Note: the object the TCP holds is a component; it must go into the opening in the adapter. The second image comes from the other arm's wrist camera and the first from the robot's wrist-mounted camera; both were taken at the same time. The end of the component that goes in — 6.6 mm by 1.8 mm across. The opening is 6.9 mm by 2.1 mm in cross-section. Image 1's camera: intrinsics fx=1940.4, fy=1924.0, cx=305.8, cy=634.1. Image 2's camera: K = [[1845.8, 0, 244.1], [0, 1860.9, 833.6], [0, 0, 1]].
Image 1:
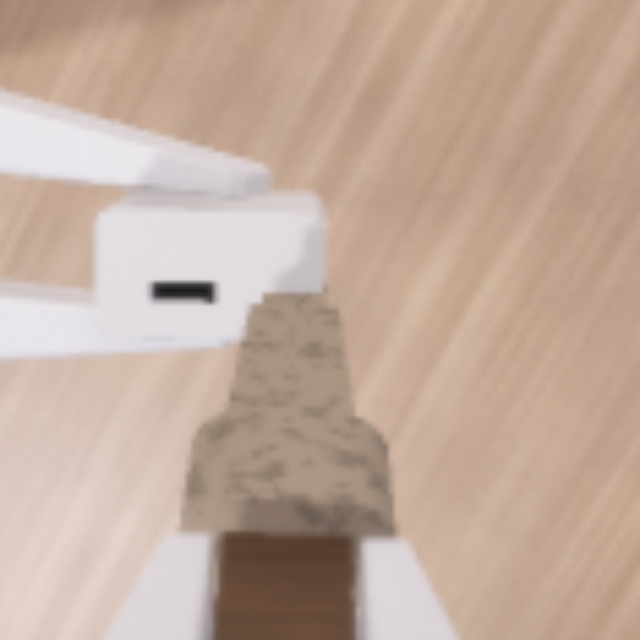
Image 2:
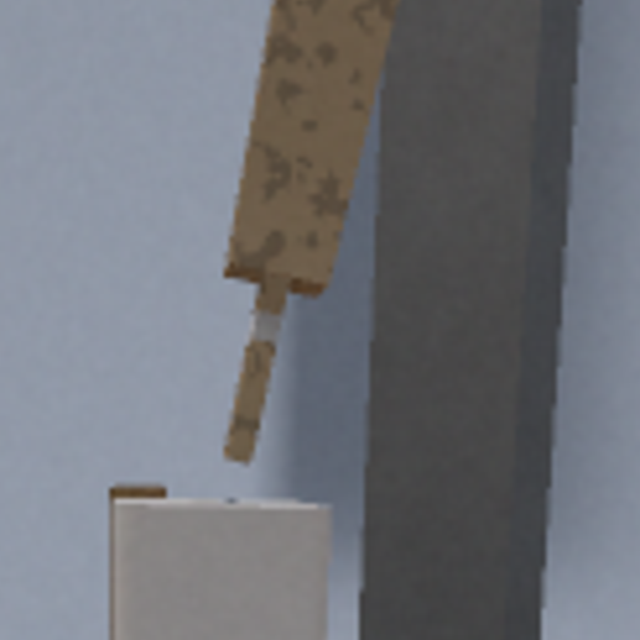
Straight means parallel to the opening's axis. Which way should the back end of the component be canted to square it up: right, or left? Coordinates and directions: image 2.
It should be canted left.

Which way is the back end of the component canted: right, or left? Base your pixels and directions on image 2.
It's canted right.

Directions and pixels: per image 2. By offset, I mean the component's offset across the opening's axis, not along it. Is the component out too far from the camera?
Yes
